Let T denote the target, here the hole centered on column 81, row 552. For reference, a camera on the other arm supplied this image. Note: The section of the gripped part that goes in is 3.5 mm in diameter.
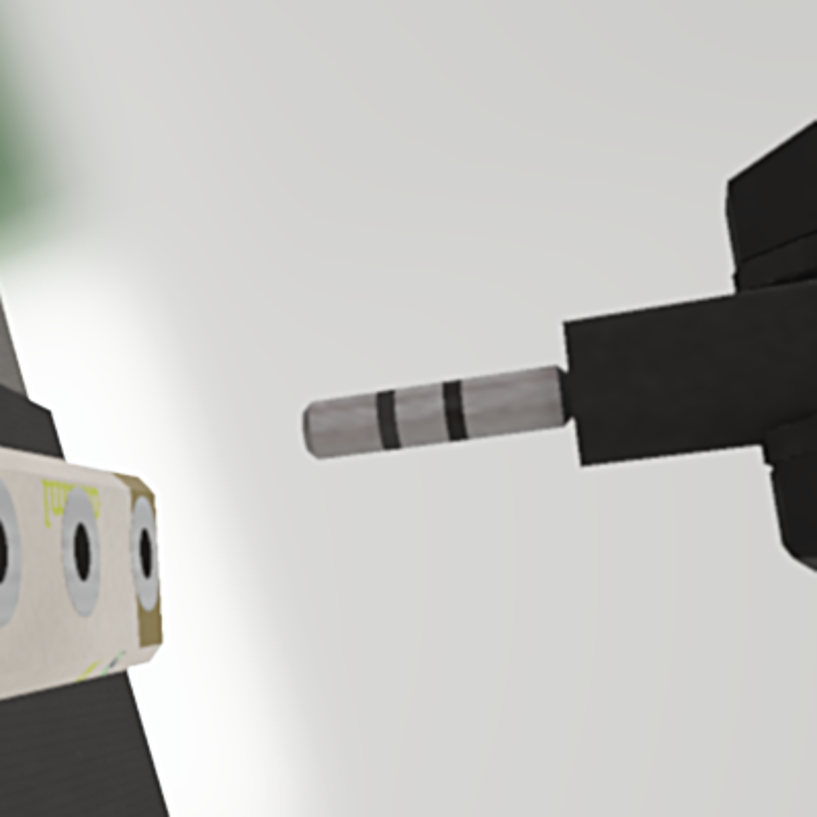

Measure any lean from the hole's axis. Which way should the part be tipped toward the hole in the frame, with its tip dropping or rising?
rising

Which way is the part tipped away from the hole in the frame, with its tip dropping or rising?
dropping

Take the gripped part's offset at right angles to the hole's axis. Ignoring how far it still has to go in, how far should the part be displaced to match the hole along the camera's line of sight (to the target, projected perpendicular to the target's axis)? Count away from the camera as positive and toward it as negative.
+3.0 mm

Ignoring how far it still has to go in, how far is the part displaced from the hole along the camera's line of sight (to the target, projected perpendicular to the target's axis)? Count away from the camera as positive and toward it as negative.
-3.0 mm

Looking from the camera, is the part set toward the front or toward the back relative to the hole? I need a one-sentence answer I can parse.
It is set toward the front.

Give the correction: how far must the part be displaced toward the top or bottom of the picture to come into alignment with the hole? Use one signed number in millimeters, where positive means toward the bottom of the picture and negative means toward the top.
+6.4 mm
